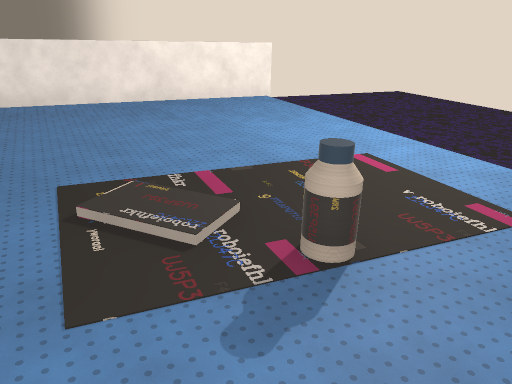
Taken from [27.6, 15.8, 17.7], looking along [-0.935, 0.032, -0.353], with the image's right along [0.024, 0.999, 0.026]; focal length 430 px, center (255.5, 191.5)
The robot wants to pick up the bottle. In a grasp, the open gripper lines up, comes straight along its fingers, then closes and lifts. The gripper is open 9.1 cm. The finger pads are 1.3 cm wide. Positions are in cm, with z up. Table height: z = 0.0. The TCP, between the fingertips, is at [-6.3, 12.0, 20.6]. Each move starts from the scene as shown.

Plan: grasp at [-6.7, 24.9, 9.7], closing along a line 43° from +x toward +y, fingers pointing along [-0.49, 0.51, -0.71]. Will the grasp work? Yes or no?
No

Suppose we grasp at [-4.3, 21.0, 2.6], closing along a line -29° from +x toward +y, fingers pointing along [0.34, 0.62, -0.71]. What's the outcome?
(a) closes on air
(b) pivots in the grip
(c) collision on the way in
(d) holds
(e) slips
e

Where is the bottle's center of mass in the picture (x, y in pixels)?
[331, 205]

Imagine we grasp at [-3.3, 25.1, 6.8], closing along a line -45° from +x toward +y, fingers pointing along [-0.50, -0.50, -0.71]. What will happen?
The fingers miss it, and close on air.

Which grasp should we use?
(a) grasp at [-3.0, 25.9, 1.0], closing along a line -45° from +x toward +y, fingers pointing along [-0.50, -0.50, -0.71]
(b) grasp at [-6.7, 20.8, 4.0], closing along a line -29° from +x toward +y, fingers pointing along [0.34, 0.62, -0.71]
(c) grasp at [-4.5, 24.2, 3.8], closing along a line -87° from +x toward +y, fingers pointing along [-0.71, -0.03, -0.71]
(c)

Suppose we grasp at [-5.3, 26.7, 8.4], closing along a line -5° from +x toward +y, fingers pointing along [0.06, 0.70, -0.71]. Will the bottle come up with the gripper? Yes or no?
No

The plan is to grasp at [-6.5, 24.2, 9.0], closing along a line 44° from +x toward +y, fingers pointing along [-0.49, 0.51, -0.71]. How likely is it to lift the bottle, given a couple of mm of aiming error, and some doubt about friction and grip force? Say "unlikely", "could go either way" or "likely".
could go either way
